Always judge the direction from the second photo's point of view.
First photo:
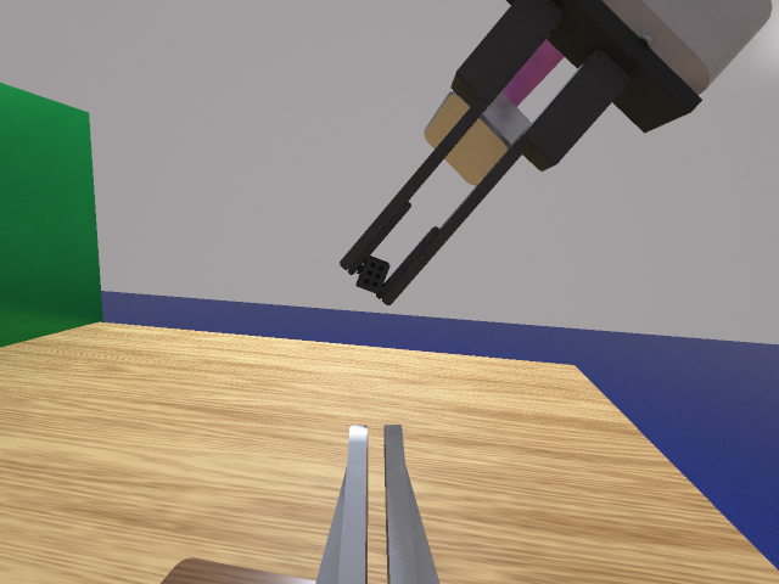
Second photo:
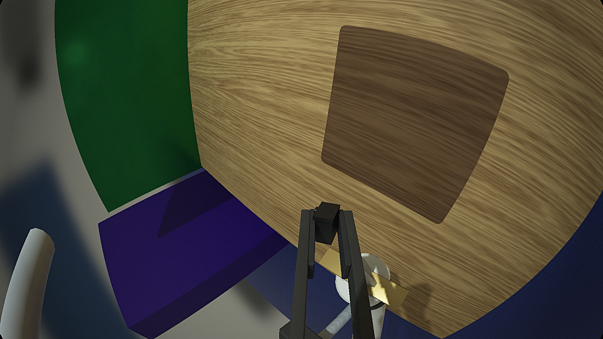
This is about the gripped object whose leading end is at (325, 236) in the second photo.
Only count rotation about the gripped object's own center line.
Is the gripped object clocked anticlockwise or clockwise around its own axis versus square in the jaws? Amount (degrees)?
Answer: clockwise, 19.7°
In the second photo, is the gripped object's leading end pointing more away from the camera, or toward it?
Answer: away
